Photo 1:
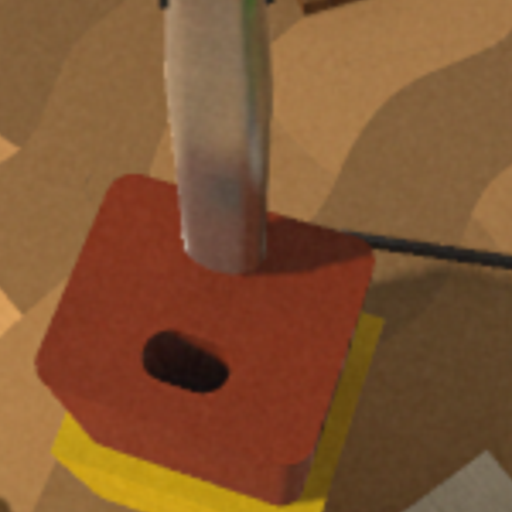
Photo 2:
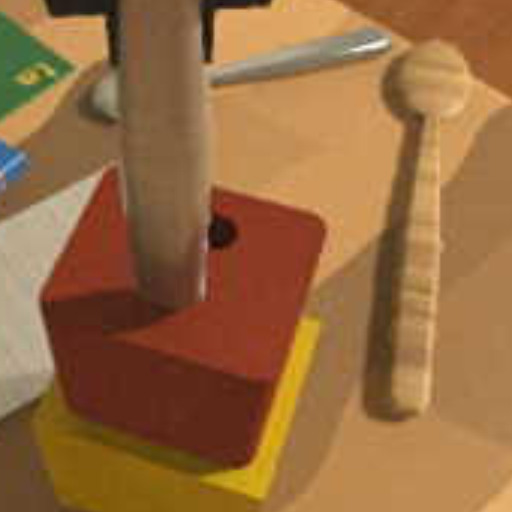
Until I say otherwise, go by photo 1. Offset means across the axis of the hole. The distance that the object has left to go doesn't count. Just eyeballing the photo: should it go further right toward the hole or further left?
It should go further left.

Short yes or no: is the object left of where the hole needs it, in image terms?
No

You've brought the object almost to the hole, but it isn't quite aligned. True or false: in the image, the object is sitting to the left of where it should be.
False

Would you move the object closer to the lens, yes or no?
Yes

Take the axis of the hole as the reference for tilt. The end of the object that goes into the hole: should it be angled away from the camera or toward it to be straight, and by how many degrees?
Away from the camera, 5°

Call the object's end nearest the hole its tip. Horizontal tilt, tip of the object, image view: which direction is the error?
Left

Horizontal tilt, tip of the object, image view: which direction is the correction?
Right
